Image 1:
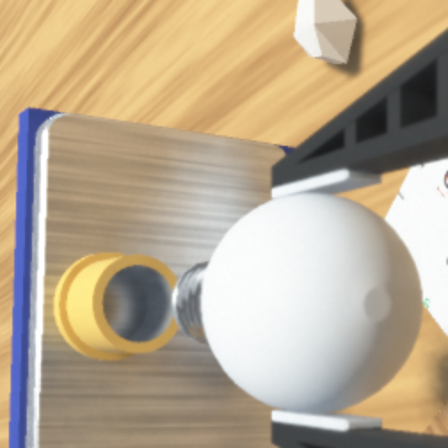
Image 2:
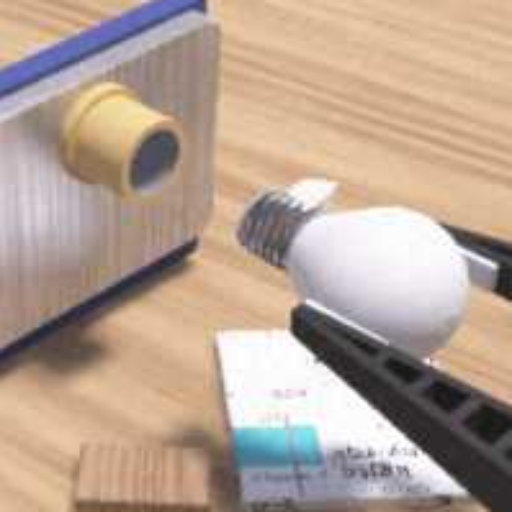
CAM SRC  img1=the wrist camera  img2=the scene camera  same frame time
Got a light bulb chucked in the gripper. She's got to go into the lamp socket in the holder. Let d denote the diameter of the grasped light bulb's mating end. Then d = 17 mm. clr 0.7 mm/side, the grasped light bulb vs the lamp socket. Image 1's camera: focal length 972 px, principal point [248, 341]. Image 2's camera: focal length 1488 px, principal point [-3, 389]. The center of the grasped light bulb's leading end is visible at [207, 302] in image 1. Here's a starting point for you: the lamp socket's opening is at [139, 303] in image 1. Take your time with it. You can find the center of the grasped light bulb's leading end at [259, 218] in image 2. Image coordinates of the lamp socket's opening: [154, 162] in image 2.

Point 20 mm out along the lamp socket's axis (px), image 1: [175, 300]
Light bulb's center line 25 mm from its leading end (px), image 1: [270, 303]
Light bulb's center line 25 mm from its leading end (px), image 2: [338, 263]
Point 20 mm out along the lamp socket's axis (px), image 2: [211, 192]
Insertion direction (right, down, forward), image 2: [-0.65, -0.47, 0.61]
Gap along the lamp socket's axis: 37 mm
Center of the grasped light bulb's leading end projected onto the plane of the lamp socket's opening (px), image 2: [151, 161]
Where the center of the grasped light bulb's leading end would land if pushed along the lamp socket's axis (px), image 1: [136, 308]
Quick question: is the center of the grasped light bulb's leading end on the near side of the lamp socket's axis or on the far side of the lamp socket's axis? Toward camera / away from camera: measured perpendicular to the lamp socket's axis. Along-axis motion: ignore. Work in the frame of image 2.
Near side
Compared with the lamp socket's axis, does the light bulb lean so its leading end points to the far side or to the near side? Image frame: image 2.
Far side
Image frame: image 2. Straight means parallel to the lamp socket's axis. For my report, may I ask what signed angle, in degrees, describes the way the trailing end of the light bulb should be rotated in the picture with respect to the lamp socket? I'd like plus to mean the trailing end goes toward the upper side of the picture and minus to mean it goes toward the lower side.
+1.6°
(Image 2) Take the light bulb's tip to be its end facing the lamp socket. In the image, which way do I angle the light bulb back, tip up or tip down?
Tip down
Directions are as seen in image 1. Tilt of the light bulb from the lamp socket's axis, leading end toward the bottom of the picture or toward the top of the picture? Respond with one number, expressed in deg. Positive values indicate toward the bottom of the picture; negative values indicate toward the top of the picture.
-2.2
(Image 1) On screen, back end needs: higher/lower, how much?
Higher, 2.2°
